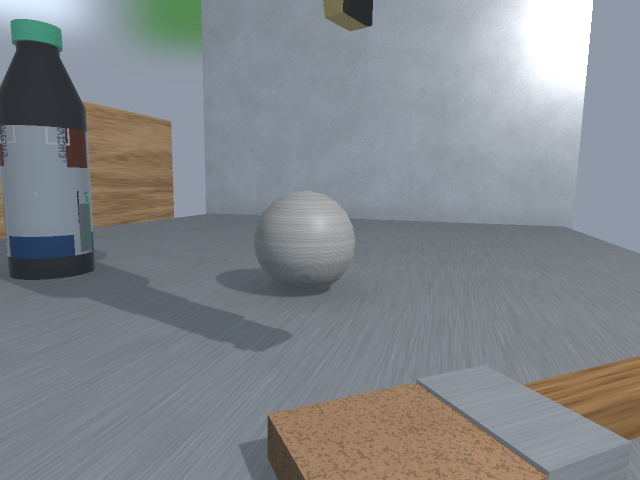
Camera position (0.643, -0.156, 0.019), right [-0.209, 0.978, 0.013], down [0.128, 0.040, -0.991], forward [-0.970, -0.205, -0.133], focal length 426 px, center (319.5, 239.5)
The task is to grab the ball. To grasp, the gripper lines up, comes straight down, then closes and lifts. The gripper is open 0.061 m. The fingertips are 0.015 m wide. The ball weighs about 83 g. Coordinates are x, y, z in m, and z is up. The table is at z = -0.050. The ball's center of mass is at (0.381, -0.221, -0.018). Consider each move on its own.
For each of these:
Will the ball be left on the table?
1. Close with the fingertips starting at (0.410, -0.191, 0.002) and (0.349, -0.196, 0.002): Yes
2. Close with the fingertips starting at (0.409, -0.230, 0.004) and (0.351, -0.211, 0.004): Yes
